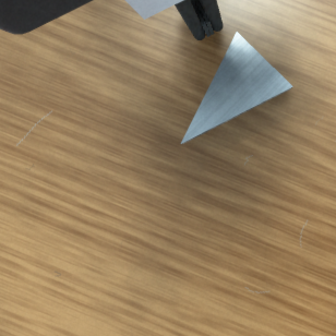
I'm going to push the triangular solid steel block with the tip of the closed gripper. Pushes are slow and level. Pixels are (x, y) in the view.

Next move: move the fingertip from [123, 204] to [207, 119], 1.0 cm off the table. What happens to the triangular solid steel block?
It slides along with almost no turn.
